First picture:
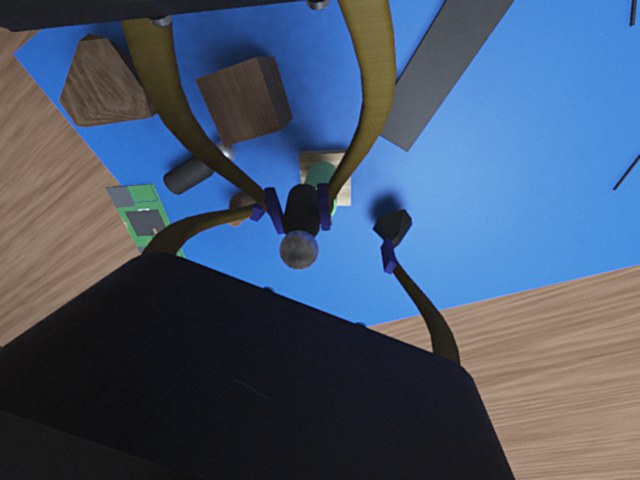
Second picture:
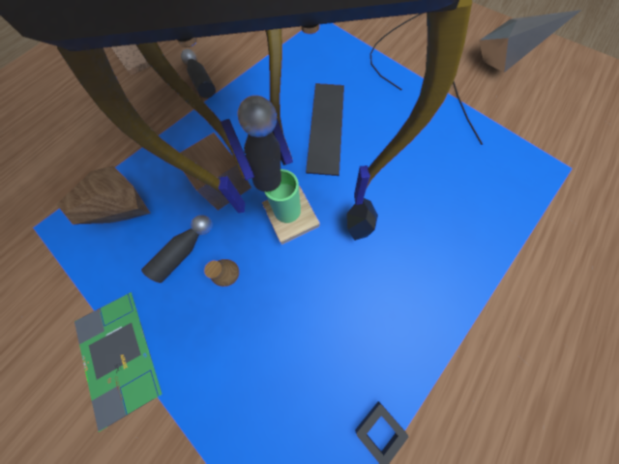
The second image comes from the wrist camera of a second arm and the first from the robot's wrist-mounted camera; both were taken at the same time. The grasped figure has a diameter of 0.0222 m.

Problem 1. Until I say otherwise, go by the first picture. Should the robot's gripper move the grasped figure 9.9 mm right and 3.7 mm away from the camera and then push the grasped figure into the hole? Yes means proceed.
No. Tilt the grasped figure's rear end 6° left, pivoting on its leading end. Then make that move, and push it straight in.
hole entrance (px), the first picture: (316, 204)
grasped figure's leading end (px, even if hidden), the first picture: (303, 198)
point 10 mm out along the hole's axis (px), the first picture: (315, 211)
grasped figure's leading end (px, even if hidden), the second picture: (267, 179)
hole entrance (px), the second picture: (280, 184)
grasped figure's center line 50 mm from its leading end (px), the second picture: (260, 134)
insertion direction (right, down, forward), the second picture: [0.00, 0.32, 0.95]
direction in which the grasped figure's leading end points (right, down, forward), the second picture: [-0.10, 0.35, 0.93]
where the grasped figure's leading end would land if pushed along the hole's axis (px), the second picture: (267, 182)
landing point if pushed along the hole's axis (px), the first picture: (304, 196)
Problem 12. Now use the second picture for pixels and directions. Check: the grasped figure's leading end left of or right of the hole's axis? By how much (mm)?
left, 9.0 mm
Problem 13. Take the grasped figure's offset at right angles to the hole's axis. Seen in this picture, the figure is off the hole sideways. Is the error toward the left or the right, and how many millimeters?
Toward the left, 9.0 mm
